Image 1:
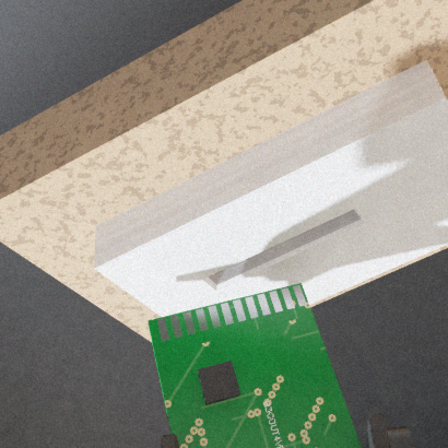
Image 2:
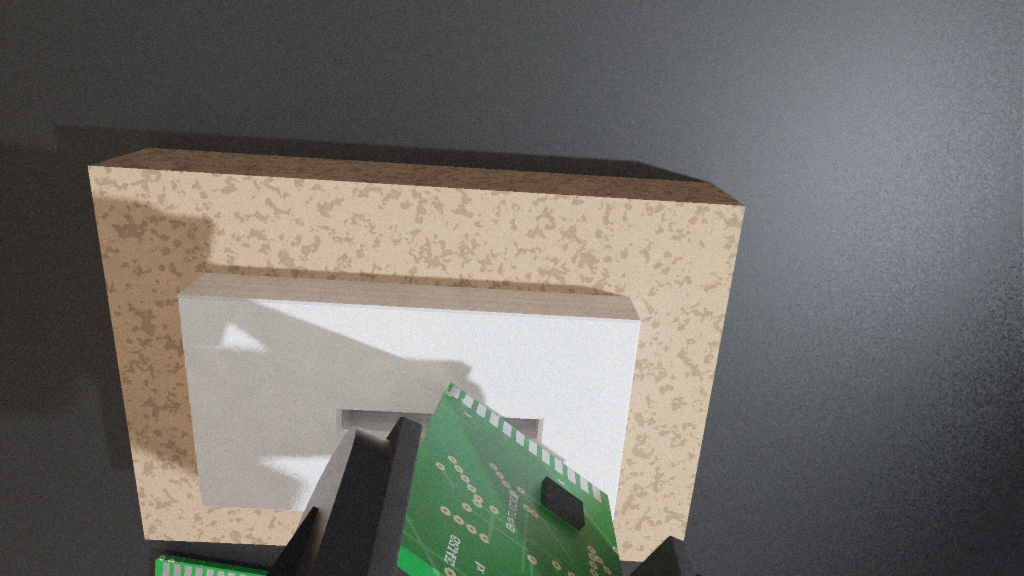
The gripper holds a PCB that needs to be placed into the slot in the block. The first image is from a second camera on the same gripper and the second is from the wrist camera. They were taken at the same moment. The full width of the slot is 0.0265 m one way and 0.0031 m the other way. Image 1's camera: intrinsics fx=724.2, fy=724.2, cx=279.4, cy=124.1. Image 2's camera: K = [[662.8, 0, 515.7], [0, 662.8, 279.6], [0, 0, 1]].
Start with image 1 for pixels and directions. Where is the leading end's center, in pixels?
x=226, y=302
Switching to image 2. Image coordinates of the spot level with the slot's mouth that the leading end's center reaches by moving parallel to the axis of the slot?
x=525, y=426
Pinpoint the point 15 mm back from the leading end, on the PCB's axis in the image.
x=521, y=498
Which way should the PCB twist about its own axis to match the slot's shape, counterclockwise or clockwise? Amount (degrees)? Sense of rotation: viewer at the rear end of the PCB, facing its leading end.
32 degrees counterclockwise
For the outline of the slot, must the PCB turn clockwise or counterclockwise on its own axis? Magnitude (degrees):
32 degrees counterclockwise
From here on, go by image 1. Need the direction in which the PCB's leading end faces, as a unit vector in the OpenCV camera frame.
[-0.30, -0.74, 0.60]
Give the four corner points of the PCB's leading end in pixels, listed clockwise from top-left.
x=147, y=319, x=301, y=282, x=300, y=286, x=147, y=324
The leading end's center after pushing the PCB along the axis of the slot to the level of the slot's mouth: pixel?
x=223, y=281
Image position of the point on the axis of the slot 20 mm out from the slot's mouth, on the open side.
x=306, y=367
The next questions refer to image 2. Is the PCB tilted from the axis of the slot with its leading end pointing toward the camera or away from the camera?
Away
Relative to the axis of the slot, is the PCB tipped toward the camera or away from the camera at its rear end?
Toward
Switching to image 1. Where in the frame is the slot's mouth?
x=283, y=251
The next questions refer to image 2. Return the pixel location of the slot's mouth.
x=439, y=426
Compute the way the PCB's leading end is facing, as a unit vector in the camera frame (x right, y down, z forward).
[0.05, -0.15, 0.99]
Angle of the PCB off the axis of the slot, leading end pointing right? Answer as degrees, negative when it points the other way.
4
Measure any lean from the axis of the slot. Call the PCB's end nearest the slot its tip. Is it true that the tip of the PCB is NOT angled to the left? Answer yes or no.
yes
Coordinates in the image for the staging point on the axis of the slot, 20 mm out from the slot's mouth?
x=421, y=529
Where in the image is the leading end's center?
x=526, y=443
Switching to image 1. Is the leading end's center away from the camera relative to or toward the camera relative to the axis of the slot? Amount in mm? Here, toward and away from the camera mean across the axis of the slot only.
5.4 mm away
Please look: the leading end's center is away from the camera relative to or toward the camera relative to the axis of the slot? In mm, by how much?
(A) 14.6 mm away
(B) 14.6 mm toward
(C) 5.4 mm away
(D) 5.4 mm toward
C
